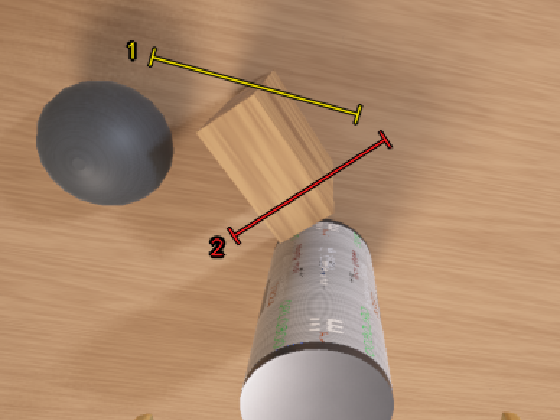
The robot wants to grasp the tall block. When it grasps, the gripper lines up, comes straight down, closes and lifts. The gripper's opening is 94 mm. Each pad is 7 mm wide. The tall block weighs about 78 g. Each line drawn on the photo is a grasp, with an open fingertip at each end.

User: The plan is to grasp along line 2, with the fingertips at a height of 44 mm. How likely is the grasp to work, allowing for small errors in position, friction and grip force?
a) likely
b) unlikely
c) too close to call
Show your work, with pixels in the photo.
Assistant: Open fingertips: [233, 236] and [385, 139]
Way in: clear.
The fingers overlap it by 30 mm from their tips.
Width at the pads: 28 mm
Once gripped, the pads press on it head-on.
Weight: about 78 g
Center of mass: [277, 150], 24 mm horizontally from the middle of where it's gripped
The pads can hold that.
Answer: a
